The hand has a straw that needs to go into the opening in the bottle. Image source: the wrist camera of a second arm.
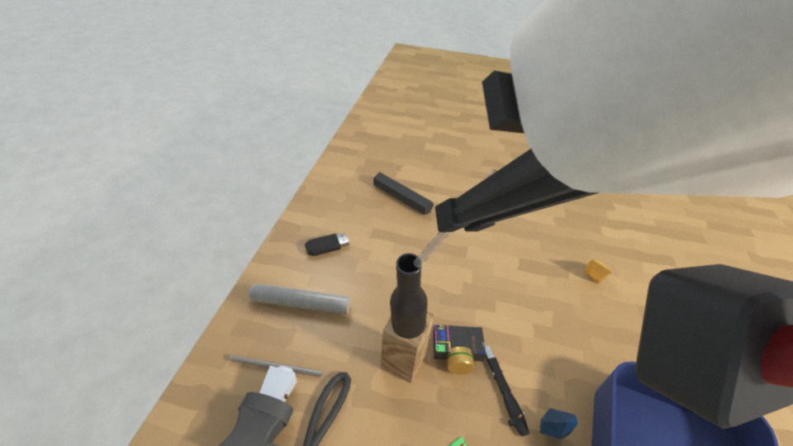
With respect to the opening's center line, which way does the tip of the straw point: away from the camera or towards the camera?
Towards

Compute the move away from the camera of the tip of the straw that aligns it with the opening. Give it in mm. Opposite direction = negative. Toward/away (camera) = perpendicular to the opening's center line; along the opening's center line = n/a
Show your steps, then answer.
Tip at (417, 263), opening at (408, 263)
Gap along the axis ≈ 1.3 mm
Pushed straight in, it lands at (417, 265)
Its miss has a component of 1.4 px towards the camera
Scale that way ≈ 1.34 px/mm
Offset = 1.4 / 1.34 = 1.0 mm
Final answer: 1.0

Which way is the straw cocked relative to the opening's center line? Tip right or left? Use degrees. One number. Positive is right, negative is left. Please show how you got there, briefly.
Tip at (417, 263)
30 mm back along its center line: (441, 236)
If it were straight, that would be at (418, 236)
The difference has a component of 23.3 px right
At about 1.73 px/mm, that's 23.3 / 1.73 = 13.5 mm
Its back end leans asin(13.5 / 30) = 27° that way, so its tip points left
Final answer: -27

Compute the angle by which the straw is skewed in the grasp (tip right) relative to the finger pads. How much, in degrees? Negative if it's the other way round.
-7
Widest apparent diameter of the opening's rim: 21 px
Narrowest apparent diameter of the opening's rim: 18 px
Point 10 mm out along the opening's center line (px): (408, 254)
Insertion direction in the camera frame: [0.02, 0.61, 0.79]
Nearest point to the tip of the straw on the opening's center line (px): (408, 262)
